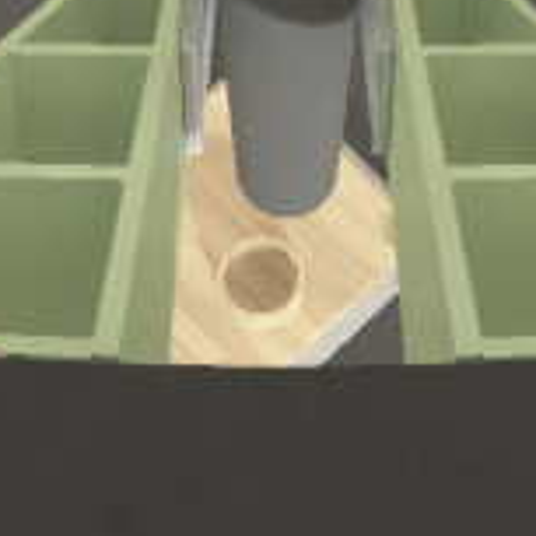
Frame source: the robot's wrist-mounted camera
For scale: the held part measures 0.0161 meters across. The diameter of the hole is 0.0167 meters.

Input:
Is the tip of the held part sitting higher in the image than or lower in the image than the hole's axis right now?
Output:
Higher

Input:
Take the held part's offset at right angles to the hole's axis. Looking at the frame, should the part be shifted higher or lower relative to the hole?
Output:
Lower

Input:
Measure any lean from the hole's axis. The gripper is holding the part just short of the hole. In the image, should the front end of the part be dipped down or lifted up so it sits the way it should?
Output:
up

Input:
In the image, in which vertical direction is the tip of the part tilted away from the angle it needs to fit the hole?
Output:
Down
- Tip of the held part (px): [287, 169]
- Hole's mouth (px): [260, 277]
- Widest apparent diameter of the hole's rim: 75 px
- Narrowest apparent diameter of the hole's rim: 72 px
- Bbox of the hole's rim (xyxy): [223, 241, 298, 314]
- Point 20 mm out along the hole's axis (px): [257, 260]

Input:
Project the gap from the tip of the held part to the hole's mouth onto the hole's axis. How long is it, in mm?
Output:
Hard to tell from nearly end-on: probably 76 to 106 mm. A look from the side would settle it.
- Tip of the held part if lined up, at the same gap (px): [242, 180]
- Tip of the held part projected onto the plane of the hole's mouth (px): [292, 269]
